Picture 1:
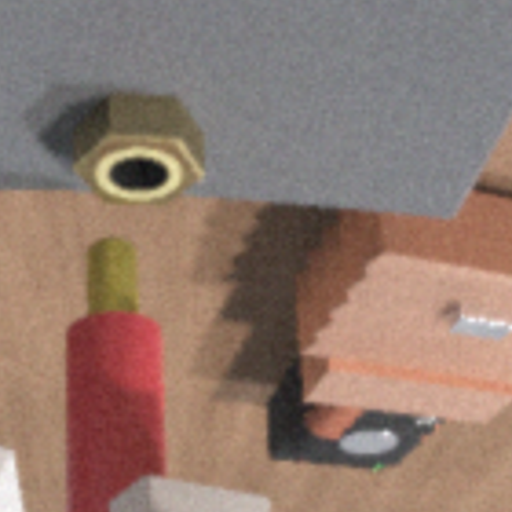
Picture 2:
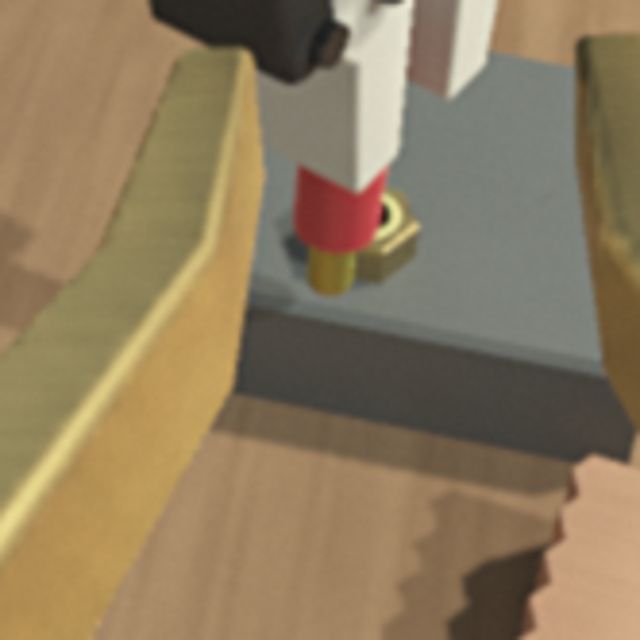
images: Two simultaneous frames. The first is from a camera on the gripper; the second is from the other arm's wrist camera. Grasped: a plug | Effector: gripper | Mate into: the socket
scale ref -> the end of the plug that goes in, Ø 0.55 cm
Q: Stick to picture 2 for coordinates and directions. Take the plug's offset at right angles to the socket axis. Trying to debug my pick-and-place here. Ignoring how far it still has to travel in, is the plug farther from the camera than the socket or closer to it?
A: Closer
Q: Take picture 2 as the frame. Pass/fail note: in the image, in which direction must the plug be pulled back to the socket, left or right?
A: Right
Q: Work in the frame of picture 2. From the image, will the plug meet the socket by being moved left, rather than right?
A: No
